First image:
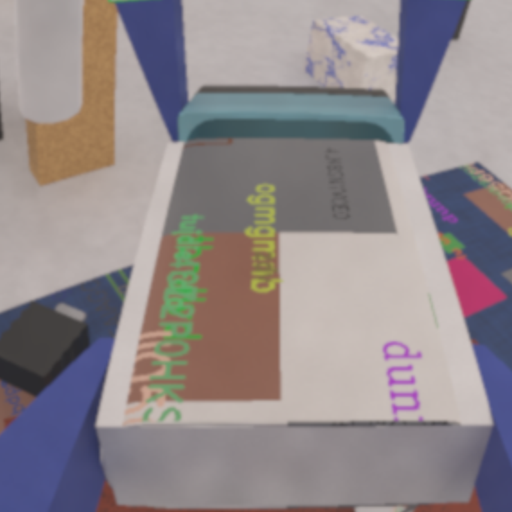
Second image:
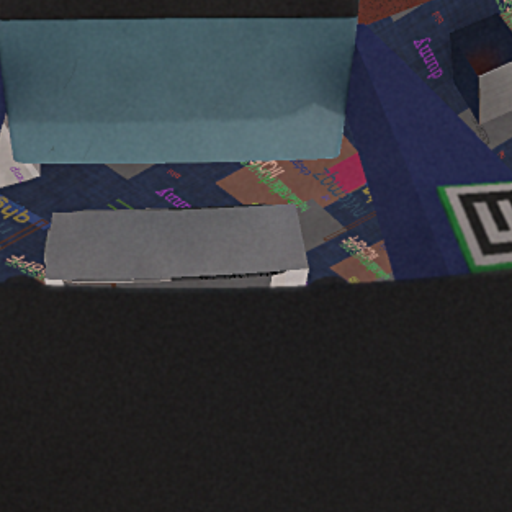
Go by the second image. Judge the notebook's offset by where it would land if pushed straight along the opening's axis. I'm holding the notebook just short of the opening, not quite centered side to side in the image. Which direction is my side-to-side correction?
Rightward.

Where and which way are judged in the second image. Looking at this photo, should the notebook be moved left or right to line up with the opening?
It should be moved right.

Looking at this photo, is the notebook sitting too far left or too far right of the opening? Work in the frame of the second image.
It's sitting too far left.

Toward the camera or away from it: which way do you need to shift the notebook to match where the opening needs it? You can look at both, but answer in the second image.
Away

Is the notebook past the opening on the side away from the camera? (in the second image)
No

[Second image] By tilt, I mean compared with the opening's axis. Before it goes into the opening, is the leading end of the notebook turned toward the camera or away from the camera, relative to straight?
toward
